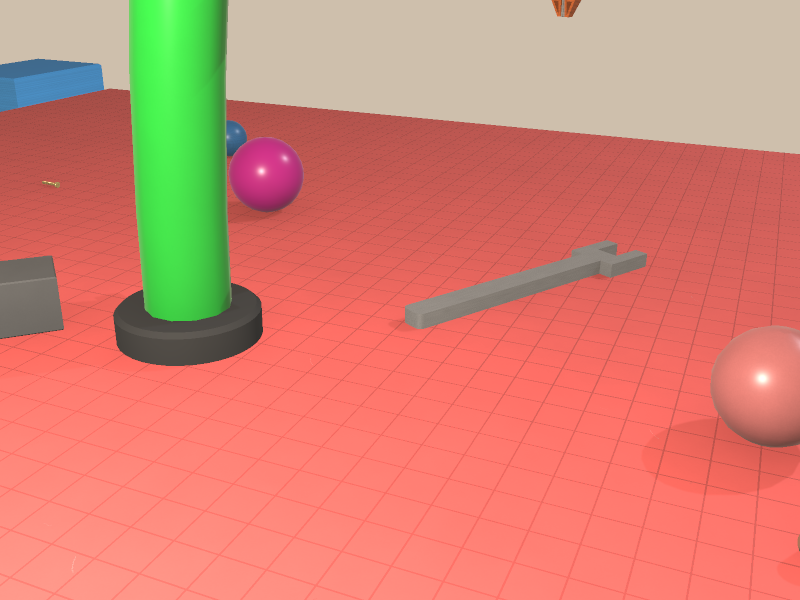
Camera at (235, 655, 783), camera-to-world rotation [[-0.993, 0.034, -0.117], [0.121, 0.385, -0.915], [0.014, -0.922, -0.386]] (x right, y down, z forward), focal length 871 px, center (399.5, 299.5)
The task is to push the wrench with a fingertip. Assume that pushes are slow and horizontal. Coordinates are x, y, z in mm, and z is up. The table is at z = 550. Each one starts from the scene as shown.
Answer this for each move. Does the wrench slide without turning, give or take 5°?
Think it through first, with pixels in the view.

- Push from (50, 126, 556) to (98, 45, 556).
Center of mass: (538, 279)
Path: (571, 299) to (477, 260)
Looking along the push, its line passes 10 mm left of the center of mass.
Pushing on the left turns it clockwise.
Answer: No.

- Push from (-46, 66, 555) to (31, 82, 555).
Center of mass: (538, 279)
Path: (670, 265) to (578, 275)
Looking along the push, its line passes 2 mm left of the center of mass.
That leaves almost no lever to turn it.
Answer: Yes.
